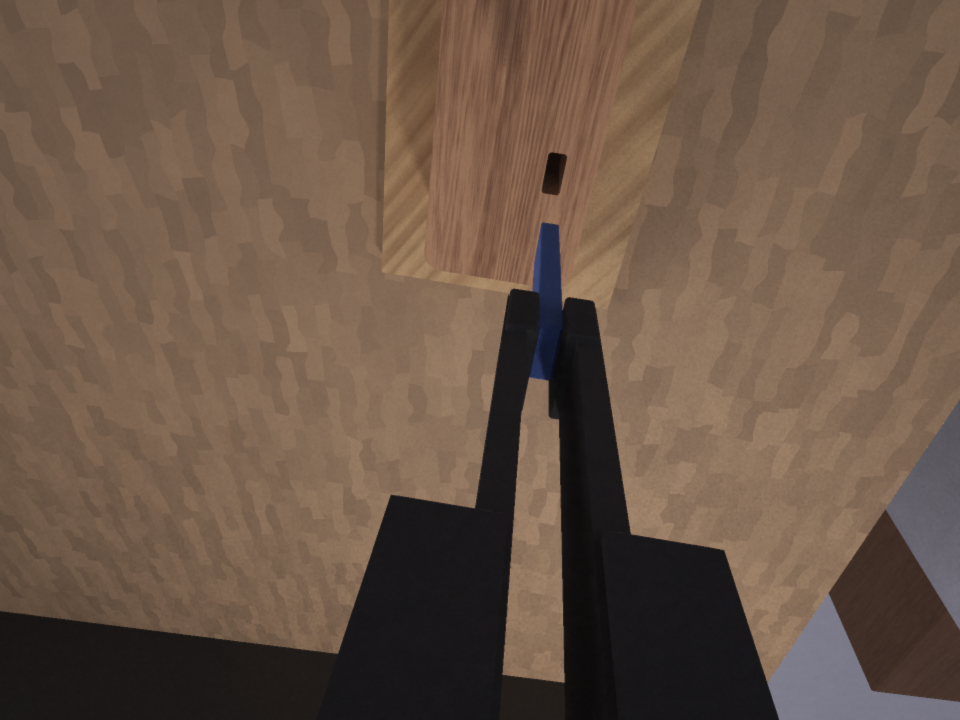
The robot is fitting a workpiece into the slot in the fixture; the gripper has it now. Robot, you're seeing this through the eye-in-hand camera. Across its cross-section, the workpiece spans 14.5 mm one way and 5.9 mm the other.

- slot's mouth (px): (554, 174)
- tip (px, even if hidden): (546, 243)
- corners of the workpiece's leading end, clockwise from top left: (543, 223), (557, 225), (549, 263), (536, 261)
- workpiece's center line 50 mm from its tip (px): (545, 311)
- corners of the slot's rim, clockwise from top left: (548, 151), (567, 154), (559, 195), (540, 192)
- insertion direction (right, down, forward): [0.11, -0.57, 0.81]
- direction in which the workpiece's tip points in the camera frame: [0.11, -0.53, 0.84]
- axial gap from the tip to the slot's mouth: 43.3 mm
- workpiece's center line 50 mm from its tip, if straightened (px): (544, 320)

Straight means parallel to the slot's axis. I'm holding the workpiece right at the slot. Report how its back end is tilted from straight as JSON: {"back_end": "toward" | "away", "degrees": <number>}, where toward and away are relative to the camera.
{"back_end": "toward", "degrees": 3}

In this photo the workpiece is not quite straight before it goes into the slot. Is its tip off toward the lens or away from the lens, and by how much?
Away from the lens, 3°

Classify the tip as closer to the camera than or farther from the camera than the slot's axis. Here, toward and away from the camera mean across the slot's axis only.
farther

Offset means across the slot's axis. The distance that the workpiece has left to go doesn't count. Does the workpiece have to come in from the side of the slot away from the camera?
Yes

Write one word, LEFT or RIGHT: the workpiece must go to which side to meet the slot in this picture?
RIGHT

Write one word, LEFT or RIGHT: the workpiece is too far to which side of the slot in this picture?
LEFT

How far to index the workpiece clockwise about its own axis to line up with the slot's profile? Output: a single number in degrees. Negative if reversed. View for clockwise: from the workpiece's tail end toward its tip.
1

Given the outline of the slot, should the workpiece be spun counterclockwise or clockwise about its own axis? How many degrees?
clockwise, 1°

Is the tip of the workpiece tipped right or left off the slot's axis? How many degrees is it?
0°
